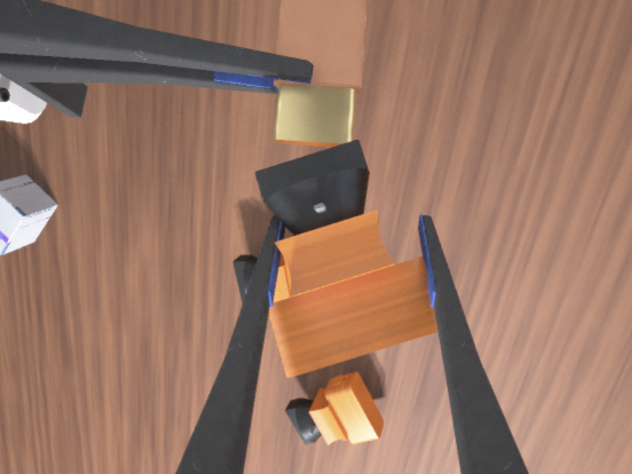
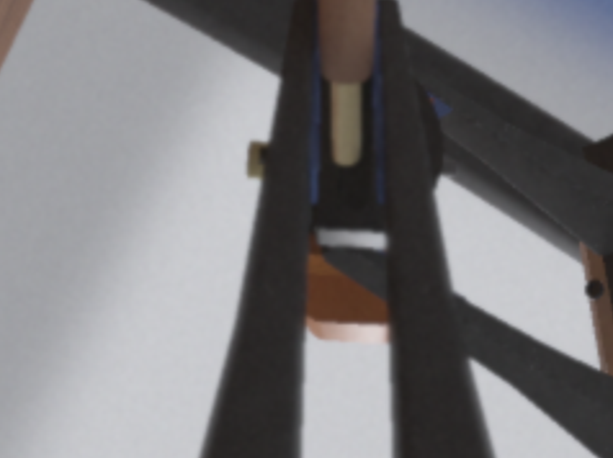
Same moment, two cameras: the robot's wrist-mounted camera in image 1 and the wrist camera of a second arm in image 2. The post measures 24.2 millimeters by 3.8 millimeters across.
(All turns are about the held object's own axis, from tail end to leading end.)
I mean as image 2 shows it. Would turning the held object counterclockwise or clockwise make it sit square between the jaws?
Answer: counterclockwise

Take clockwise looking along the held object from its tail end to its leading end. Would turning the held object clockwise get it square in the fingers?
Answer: yes

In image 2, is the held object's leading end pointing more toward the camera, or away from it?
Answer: toward

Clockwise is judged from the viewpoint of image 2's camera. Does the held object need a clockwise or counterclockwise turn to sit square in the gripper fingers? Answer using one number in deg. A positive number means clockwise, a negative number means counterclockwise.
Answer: -4

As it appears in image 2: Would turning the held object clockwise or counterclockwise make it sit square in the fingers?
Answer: counterclockwise
